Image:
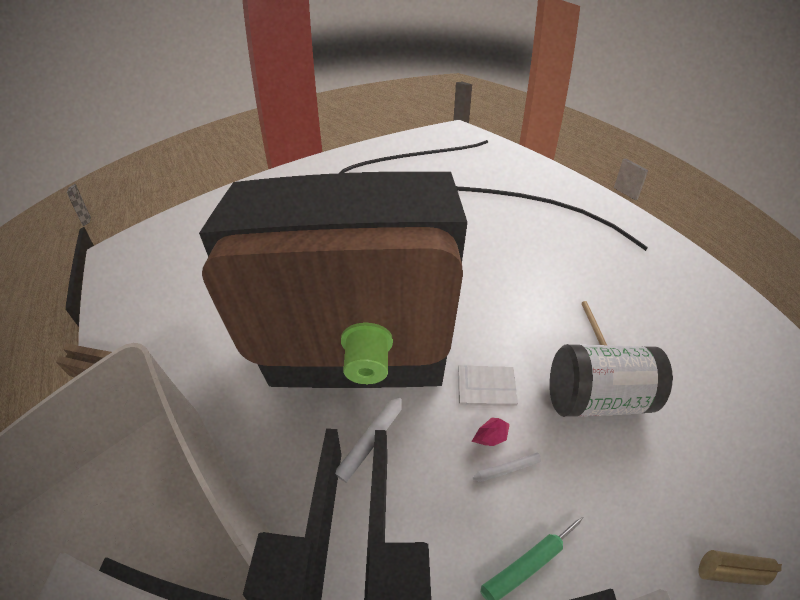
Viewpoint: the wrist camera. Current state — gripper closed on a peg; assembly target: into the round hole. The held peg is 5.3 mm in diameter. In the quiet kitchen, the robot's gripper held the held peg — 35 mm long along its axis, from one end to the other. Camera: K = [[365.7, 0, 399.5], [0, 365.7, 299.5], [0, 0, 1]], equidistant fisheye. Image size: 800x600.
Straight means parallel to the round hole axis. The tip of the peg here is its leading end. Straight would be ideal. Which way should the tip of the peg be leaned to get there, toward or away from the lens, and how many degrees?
Away from the lens, 4°

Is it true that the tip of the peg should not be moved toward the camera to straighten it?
Yes

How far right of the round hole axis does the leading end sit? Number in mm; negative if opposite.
12.4

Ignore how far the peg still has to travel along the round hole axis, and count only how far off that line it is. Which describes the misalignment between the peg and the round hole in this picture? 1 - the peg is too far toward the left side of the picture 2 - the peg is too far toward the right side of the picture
2

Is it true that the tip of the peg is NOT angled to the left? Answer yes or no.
yes

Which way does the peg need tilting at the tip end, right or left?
Left

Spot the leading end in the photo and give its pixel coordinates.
(400, 398)

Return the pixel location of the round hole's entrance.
(365, 373)

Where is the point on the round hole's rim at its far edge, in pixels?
(365, 377)

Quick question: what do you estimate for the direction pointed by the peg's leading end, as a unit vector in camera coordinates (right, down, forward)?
[0.55, -0.62, 0.56]

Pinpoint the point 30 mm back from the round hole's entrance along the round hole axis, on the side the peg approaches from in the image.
(363, 448)

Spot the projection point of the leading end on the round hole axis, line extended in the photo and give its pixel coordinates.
(364, 399)
